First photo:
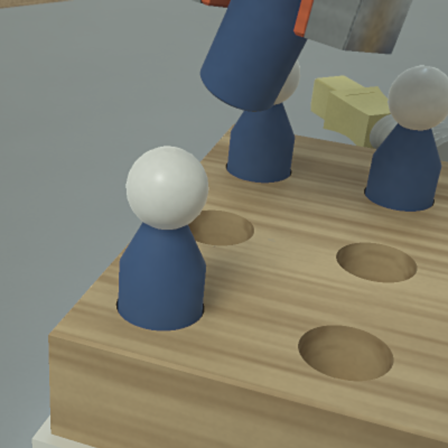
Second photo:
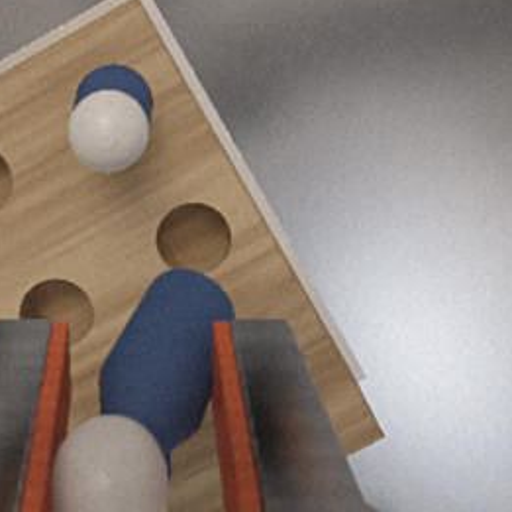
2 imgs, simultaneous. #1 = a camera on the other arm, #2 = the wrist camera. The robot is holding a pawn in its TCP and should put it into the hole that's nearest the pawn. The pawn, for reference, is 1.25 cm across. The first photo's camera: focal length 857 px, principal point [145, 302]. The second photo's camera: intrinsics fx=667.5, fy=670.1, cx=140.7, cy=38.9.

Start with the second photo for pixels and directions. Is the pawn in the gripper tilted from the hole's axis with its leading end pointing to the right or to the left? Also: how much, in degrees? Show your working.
Leading end at [190, 309]
30 mm back along its center line: [102, 496]
If it were straight, that would be at [214, 481]
The difference has a component of 115.4 px to the left
At about 10.94 px/mm, that's 115.4 / 10.94 = 10.5 mm
Its rear end leans asin(10.5 / 30) = 20° that way, so its leading end points to the right
Final answer: Right, 20°

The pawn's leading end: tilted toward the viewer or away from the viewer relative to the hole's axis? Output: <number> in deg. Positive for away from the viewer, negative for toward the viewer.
-3

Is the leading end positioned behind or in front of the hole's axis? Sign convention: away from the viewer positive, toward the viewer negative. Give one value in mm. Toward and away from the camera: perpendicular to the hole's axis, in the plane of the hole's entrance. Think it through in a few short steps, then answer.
The second photo: leading end at [190, 309], hole at [193, 239]
The first photo: leading end at [236, 88], hole at [216, 227]
Let g be the gap along the axis, d the offset away from the second photo's camera, and s the offset to the right in the second photo
s ≈ -2.2 mm
In the second photo it looks 8.7 mm out along the axis: 0.4 g + 0.92 d + 0.02 s = 8.7
In the first photo it looks 21.5 mm out along the axis: 0.89 g + 0.38 d + 0.27 s = 21.5
Solving: g = 25.5 mm, d = -1.6 mm
Final answer: -1.6
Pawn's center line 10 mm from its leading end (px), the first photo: [263, 32]
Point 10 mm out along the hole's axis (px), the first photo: [221, 174]
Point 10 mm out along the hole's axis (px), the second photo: [198, 265]
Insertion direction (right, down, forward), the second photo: [0.00, -0.11, 0.99]
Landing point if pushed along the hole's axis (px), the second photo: [179, 233]
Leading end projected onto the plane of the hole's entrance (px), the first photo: [221, 234]

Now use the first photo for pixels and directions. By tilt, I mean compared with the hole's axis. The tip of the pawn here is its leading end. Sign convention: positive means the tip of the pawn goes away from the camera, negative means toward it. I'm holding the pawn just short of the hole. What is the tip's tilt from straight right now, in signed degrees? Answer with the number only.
10

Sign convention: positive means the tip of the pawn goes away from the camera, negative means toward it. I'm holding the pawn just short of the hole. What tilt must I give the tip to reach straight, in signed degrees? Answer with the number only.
-10
